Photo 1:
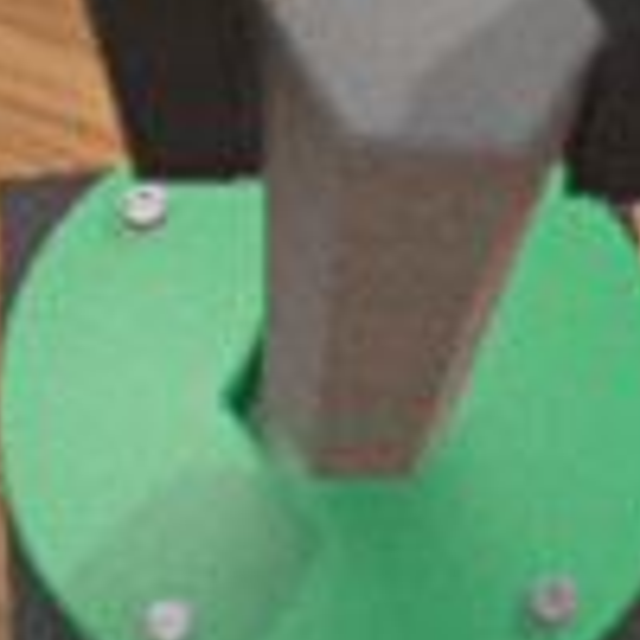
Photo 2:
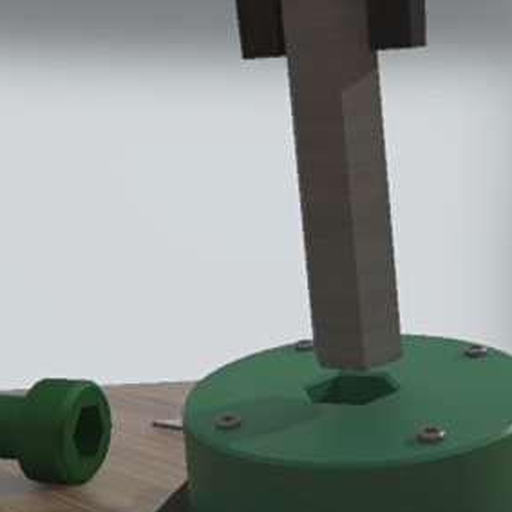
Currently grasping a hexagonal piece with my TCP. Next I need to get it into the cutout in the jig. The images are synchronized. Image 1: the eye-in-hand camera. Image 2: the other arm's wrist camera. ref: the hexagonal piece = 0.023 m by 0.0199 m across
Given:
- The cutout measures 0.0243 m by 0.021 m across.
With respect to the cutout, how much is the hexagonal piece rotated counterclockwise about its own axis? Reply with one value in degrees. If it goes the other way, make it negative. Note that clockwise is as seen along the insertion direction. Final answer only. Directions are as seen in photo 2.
-5
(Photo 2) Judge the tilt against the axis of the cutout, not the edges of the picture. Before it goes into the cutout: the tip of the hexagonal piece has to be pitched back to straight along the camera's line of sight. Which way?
Toward the lens
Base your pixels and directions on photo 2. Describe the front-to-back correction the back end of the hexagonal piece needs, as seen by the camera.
Leaning away from the camera
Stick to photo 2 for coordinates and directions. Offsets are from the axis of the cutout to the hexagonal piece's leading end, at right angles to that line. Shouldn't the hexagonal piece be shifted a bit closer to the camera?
No
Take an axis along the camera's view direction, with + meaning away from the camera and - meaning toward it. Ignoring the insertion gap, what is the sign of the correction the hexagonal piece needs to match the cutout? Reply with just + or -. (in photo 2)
+
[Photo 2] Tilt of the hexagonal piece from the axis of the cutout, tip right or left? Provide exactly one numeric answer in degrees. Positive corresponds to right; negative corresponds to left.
0
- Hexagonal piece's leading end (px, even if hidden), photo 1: (361, 401)
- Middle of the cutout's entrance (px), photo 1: (322, 393)
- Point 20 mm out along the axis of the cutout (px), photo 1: (326, 338)
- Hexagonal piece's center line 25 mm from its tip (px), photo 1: (374, 334)
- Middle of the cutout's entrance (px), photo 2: (349, 386)
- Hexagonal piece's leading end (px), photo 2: (357, 355)
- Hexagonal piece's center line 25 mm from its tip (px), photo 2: (348, 254)
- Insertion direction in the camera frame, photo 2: [0.09, 0.99, 0.09]
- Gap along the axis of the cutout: 9.5 mm
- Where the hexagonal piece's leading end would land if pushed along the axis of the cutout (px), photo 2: (360, 394)
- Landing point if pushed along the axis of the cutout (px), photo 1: (357, 424)
